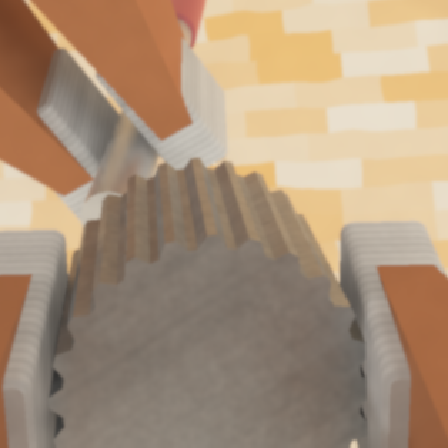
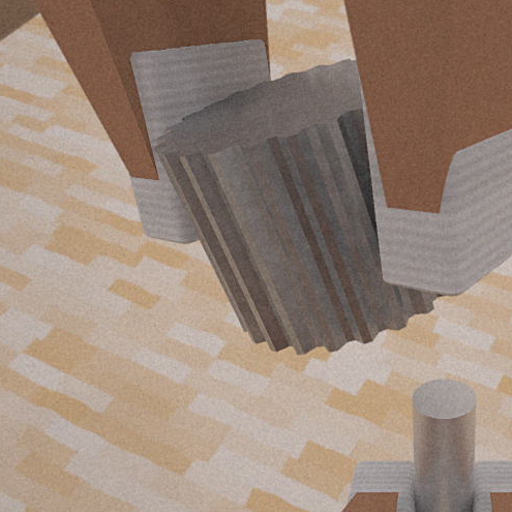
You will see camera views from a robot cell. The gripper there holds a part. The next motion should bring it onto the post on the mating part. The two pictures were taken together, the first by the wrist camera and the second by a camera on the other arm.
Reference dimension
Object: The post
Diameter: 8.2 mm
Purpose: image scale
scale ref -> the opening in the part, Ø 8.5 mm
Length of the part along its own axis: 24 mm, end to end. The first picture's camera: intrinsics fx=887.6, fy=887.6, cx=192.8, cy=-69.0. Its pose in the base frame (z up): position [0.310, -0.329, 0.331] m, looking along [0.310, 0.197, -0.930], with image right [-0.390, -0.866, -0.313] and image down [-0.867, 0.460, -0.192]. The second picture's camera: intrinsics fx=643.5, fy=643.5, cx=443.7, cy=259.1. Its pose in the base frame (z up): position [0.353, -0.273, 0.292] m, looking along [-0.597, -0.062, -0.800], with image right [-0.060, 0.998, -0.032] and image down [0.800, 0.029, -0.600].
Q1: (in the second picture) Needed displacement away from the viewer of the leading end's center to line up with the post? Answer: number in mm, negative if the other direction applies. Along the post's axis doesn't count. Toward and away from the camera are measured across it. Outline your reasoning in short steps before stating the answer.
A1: The second picture: leading end at (355, 277), post at (444, 398)
The first picture: leading end at (196, 283), post at (110, 219)
Let g be the gap along the axis, d the offset away from the second picture's camera, and s the offset to the right in the second picture
s ≈ -10.8 mm
In the second picture it looks 15.0 mm out along the axis: 0.79 g + 0.61 d + 0.05 s = 15.0
In the first picture it looks 12.1 mm across the axis (right is positive): 0.83 d - 0.56 s = 12.1
Solving: g = 14.0 mm, d = 7.3 mm
So: -7.3

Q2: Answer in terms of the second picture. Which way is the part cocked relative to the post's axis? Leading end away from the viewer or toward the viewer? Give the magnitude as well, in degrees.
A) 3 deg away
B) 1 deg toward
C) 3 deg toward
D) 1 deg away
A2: A

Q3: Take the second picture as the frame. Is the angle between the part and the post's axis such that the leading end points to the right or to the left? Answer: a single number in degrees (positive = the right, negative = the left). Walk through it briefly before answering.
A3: Leading end at (355, 277)
20 mm back along its center line: (302, 131)
If it were straight, that would be at (345, 122)
The difference has a component of 42.9 px to the left
At about 8.88 px/mm, that's 42.9 / 8.88 = 4.8 mm
Its tail end leans asin(4.8 / 20) = 14° that way, so its leading end points to the right
So: 14

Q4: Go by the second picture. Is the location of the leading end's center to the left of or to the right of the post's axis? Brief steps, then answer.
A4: Leading end at (355, 277), post at (444, 398)
Gap along the axis ≈ 14.0 mm
Pushed straight on, it lands at (361, 369)
Its miss has a component of 81.4 px to the left
Scale that way ≈ 7.55 px/mm
Offset = 81.4 / 7.55 = 10.8 mm
So: Left

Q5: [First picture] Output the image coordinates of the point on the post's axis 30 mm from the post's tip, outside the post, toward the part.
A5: (56, 379)

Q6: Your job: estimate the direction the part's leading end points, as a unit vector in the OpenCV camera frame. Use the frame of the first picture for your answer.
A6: [-0.06, -0.04, 1.00]

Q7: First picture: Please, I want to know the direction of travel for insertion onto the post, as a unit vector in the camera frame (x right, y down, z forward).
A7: [0.09, -0.23, 0.97]

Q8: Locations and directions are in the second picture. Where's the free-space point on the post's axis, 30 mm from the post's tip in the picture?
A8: (444, 173)

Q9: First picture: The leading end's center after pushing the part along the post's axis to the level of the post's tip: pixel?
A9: (205, 218)

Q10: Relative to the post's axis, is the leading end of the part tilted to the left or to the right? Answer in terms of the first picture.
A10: Left

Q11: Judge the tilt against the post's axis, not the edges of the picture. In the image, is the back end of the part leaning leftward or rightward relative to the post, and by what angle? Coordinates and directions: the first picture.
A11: Rightward, 6°

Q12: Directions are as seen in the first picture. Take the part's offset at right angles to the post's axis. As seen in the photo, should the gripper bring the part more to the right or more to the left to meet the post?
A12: It should bring it more to the left.

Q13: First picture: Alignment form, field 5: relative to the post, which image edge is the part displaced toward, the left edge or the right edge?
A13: Right edge
